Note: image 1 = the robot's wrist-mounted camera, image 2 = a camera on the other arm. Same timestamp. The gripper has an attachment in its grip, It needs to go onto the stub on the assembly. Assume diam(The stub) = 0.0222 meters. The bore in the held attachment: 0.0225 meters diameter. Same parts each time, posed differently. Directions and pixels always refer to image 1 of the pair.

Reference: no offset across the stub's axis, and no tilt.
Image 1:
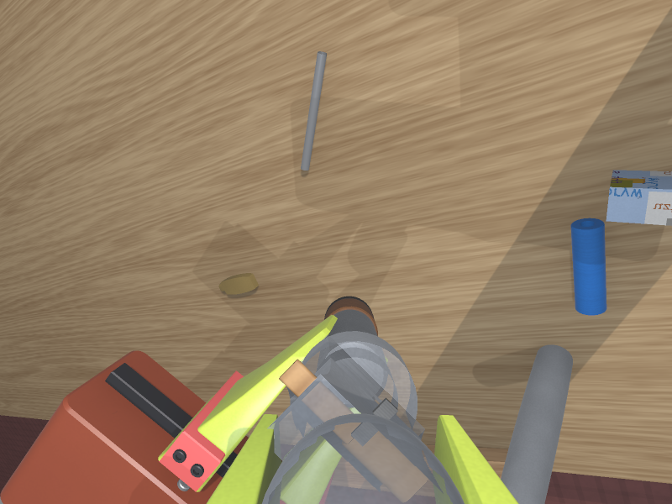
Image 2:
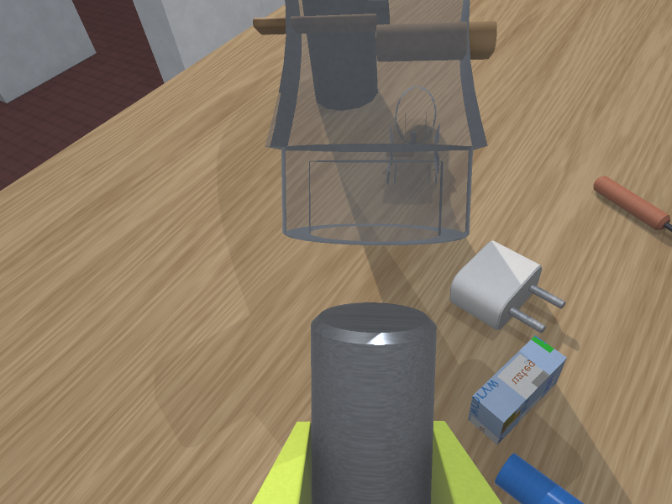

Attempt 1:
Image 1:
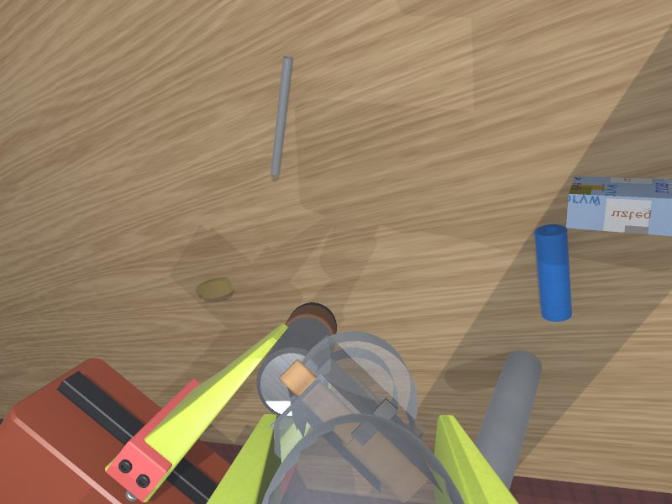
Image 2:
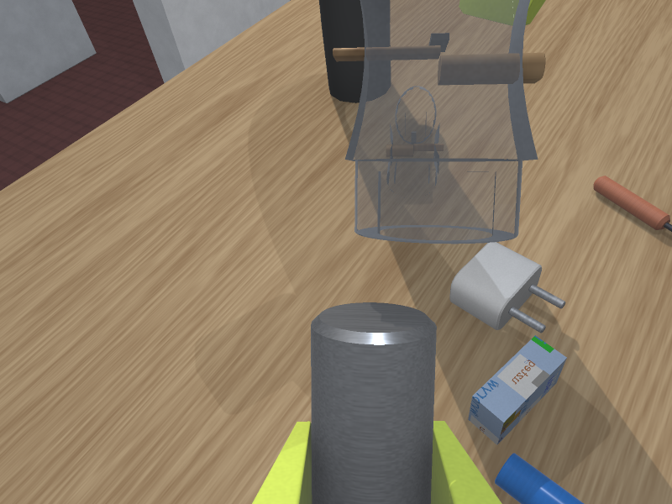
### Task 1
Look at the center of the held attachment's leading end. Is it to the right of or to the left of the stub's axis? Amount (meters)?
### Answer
0.018 m right
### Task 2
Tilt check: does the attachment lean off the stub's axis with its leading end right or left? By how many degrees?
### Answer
0 degrees
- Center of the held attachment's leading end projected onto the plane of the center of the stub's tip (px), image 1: (352, 374)
